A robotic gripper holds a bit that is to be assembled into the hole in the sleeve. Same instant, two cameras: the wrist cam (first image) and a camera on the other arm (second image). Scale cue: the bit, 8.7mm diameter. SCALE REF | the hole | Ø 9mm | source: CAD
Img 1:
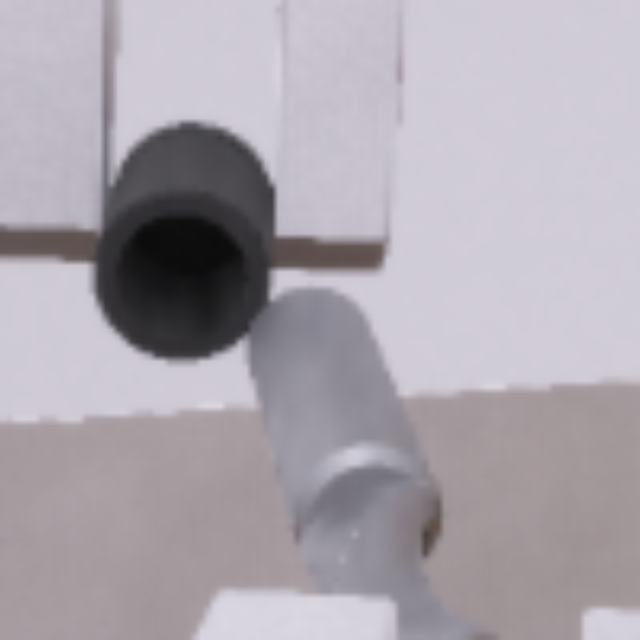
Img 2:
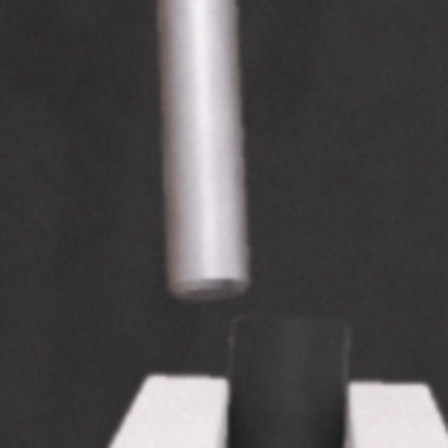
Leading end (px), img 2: (208, 294)
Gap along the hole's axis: 0.003 m
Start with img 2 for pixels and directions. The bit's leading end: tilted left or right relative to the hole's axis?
Right
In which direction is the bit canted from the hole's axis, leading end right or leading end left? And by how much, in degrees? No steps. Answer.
Right, 5°
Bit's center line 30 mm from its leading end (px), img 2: (197, 28)
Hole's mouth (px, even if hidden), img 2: (290, 321)
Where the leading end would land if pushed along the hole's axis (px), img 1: (308, 333)
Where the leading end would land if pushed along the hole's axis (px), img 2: (207, 322)
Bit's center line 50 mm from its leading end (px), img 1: (401, 616)
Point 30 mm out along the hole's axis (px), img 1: (165, 393)
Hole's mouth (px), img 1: (182, 277)
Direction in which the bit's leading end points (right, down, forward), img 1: [-0.22, -0.28, 0.93]
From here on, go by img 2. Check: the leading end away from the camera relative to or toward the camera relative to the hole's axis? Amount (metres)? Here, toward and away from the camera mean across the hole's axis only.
Away, 0.004 m
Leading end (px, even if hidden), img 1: (308, 344)
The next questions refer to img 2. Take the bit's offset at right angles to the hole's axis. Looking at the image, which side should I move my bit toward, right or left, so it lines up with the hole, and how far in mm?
Right, 9 mm
